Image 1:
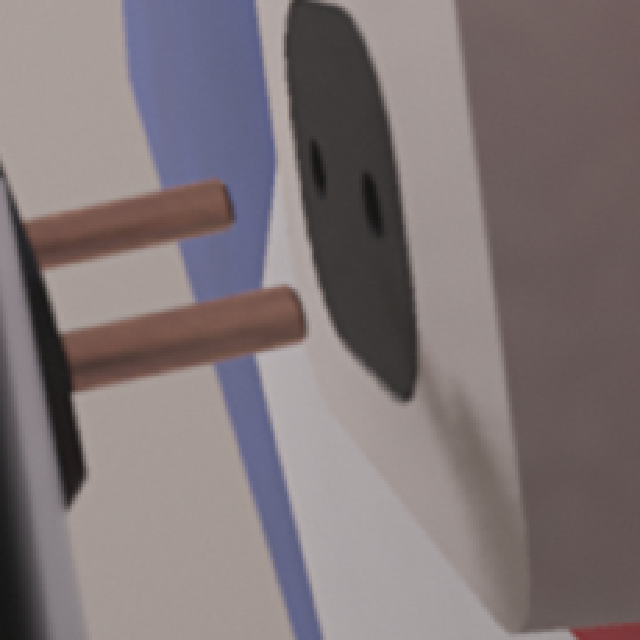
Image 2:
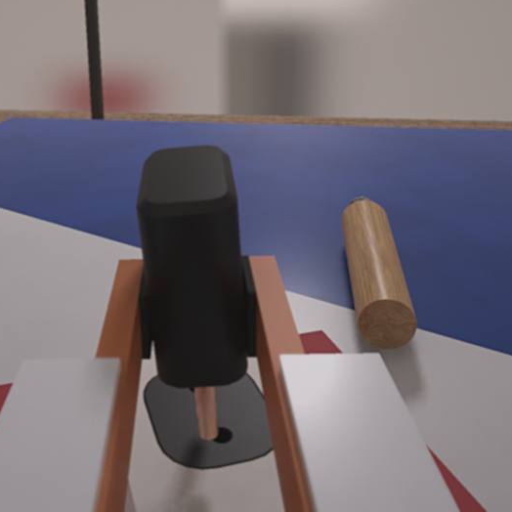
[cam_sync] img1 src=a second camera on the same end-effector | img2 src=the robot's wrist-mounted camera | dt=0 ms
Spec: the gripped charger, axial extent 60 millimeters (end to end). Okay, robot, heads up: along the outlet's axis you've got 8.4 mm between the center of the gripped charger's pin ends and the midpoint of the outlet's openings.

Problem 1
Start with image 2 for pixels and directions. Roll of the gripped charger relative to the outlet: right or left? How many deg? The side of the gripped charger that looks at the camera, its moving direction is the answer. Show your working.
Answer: Across its tip, its midline runs from (198, 403) to (216, 402)
Matched to the outlet, that would run from (198, 405) to (215, 400)
So it's rolled about 16° left
=> Left, 16°
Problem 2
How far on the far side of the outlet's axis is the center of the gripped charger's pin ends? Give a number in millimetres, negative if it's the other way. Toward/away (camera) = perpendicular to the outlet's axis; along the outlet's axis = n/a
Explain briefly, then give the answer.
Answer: Image 2: tip at (207, 403), outlet at (209, 409)
Image 1: tip at (261, 253), outlet at (343, 187)
Let g be the gap along the axis, d the offset away from image 2's camera, and s the offset to the right in image 2
s ≈ -0.4 mm
In image 2 it looks 1.4 mm out along the axis: 0.78 g + 0.62 d = 1.4
In image 1 it looks 6.8 mm out along the axis: 0.98 g + 0.18 d - 0.09 s = 6.8
Solving: g = 8.4 mm, d = -8.4 mm
=> -8.4
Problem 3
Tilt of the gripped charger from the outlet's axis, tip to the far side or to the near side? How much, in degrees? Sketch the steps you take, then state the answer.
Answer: If it were straight, the gripped charger would be seen about 52° from end-on
It's seen about 48° from end-on
Its back end leans 52 - 48 = 4° to the near side, so its tip points to the far side
=> Far side, 4°
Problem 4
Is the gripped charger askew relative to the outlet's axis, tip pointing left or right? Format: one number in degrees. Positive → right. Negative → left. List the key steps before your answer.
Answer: Tip at (207, 403)
50 mm back along its center line: (189, 213)
If it were straight, that would be at (205, 205)
The difference has a component of 15.6 px left
At about 4.71 px/mm, that's 15.6 / 4.71 = 3.3 mm
Its back end leans asin(3.3 / 50) = 4° that way, so its tip points right
=> 4
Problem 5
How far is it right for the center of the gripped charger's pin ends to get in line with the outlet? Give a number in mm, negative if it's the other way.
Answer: 0.4
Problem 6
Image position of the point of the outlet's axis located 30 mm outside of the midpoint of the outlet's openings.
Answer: (208, 304)
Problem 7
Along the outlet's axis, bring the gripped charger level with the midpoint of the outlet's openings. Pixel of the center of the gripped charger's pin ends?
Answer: (207, 432)
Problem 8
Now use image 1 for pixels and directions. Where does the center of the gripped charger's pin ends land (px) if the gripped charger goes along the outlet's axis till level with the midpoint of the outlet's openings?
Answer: (371, 240)
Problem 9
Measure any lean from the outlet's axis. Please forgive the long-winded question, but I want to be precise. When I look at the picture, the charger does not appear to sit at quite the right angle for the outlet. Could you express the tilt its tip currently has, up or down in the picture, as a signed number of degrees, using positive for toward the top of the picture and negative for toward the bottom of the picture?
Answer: +5°
